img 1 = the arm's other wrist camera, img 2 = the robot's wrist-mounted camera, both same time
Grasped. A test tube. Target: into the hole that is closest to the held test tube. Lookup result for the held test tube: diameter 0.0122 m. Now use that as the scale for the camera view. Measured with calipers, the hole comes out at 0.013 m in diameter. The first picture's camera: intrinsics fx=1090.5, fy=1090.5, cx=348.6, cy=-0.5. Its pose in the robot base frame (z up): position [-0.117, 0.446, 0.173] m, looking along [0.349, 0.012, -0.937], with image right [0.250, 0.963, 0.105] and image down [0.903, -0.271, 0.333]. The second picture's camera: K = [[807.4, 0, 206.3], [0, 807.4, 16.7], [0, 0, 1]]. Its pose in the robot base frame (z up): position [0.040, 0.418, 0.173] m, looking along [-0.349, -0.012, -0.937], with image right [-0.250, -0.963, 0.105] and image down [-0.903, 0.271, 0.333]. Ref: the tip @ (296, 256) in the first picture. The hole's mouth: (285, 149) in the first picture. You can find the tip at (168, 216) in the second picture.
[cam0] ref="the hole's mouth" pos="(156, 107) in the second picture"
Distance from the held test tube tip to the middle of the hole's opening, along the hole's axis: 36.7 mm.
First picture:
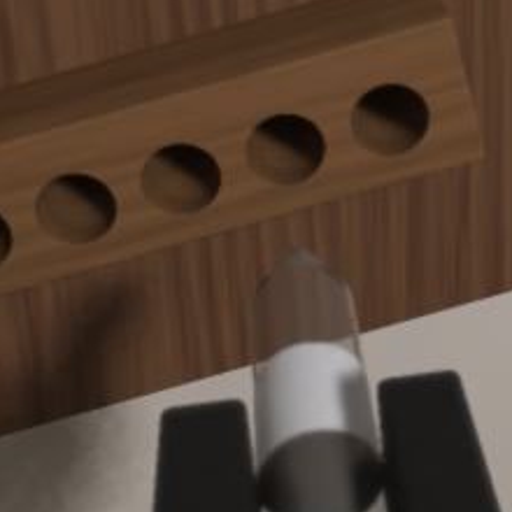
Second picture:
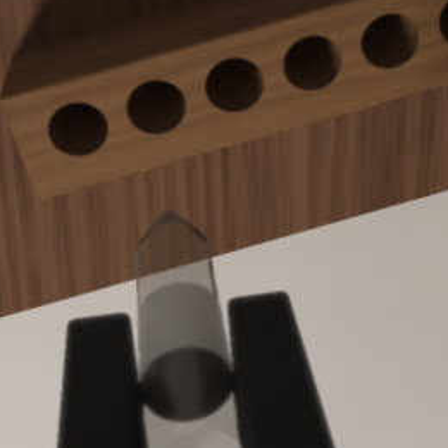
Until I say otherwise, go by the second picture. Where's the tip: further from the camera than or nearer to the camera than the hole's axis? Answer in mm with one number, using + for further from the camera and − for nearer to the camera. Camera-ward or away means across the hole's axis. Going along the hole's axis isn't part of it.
4

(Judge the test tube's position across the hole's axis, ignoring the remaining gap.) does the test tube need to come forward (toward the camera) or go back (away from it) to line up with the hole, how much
forward, 4 mm
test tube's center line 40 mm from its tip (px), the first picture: (321, 490)
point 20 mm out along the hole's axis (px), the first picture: (292, 213)
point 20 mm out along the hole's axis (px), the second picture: (161, 152)
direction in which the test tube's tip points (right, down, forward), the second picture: [-0.10, -0.33, 0.94]
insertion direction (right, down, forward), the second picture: [-0.10, -0.33, 0.94]
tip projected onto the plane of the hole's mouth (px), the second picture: (158, 121)
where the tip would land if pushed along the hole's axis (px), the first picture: (282, 130)
